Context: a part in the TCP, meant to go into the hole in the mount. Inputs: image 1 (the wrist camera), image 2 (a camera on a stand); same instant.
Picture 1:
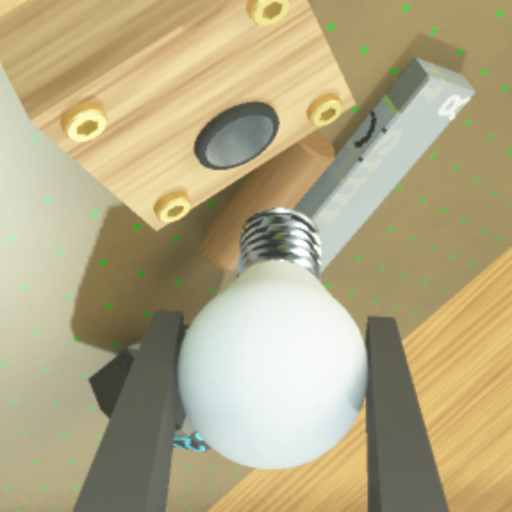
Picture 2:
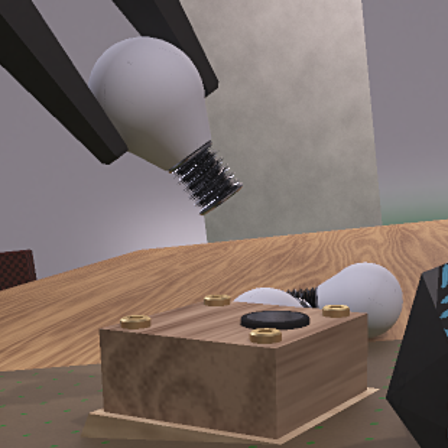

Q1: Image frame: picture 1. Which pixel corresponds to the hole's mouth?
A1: (240, 141)
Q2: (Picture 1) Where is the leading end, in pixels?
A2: (280, 236)
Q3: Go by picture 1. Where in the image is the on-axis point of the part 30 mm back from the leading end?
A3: (272, 393)
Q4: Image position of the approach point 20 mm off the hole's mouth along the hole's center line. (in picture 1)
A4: (296, 233)
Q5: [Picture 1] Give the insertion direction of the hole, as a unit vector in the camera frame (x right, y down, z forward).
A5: [-0.50, -0.78, 0.37]
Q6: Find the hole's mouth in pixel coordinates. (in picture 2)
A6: (275, 316)
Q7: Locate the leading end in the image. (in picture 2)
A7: (222, 201)
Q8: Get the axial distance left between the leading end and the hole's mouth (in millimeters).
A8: 25 mm
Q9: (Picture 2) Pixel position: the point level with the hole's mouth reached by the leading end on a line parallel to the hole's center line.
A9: (225, 312)
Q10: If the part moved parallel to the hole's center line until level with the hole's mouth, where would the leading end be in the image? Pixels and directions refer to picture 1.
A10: (207, 113)
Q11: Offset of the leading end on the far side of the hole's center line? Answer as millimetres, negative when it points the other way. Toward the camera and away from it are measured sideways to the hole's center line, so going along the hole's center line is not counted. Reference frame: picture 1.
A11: -12
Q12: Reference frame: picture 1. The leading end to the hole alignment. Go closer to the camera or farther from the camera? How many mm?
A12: Farther, 12 mm
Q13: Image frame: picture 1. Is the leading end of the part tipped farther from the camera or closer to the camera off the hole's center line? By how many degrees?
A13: Farther, 29°
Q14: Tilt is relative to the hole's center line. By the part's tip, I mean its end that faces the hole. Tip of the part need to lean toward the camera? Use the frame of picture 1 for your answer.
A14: Yes
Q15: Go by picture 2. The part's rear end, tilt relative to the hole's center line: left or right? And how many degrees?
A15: Left, 35°
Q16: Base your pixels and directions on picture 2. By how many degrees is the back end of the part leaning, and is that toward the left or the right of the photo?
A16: 35°, toward the left.
